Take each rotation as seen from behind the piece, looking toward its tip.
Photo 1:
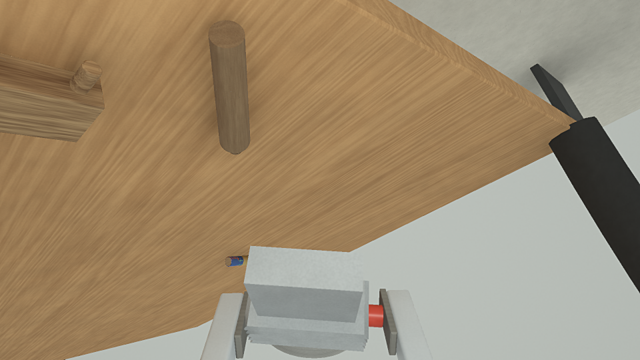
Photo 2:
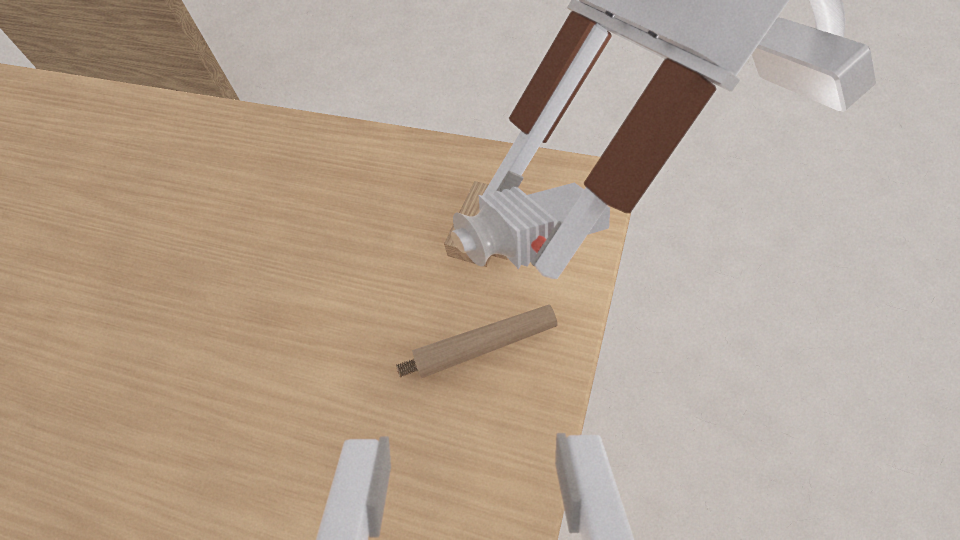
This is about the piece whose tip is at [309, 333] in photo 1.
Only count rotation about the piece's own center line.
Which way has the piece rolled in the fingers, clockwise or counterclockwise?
clockwise

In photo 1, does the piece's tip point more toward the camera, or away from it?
away

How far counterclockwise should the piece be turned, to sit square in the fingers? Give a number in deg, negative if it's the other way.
5
